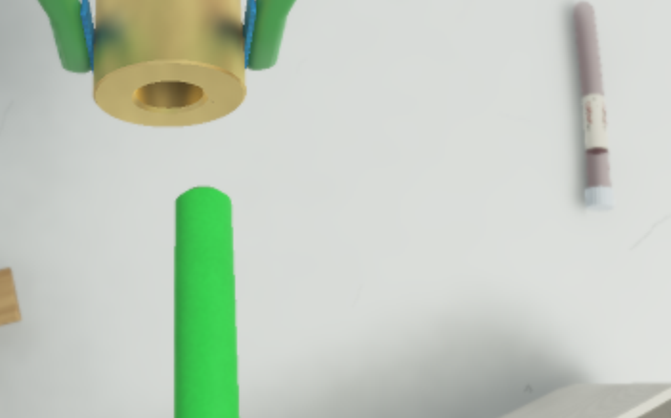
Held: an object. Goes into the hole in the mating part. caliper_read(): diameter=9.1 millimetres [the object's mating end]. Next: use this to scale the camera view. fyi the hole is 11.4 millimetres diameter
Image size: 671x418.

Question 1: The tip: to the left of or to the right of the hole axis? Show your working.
Tip at [203, 197], hole at [169, 98]
Gap along the axis ≈ 17.7 mm
Pushed straight in, it lands at [200, 97]
Its miss has a component of 30.5 px to the right
Scale that way ≈ 5.96 px/mm
Offset = 30.5 / 5.96 = 5.1 mm
Final answer: Right

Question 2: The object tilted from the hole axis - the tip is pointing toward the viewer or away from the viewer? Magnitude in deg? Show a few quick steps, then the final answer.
If it were straight, the object would be seen about 72° from end-on
It's seen about 57° from end-on
Its tail end leans 72 - 57 = 15° toward the viewer, so its tip points away from the viewer
Final answer: Away, 15°

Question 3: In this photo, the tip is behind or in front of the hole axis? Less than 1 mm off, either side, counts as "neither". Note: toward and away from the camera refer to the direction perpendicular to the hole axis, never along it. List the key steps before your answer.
Tip at [203, 197], hole at [169, 98]
Gap along the axis ≈ 17.7 mm
Pushed straight in, it lands at [200, 97]
Its miss has a component of 0.3 px away from the viewer
Scale that way ≈ 2.54 px/mm
Offset = 0.3 / 2.54 = 0.1 mm
Final answer: neither

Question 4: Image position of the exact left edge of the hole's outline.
[135, 98]

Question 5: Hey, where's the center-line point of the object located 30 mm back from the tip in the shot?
[206, 374]

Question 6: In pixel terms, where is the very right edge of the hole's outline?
[203, 97]

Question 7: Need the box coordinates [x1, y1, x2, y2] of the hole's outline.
[135, 83, 203, 111]

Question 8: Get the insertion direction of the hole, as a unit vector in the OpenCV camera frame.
[-0.02, -0.98, 0.22]

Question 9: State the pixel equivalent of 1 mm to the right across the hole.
6.0

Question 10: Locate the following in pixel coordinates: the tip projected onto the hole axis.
[171, 197]

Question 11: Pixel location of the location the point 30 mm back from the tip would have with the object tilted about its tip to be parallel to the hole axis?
[207, 385]

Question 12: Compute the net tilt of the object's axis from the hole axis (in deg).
15°
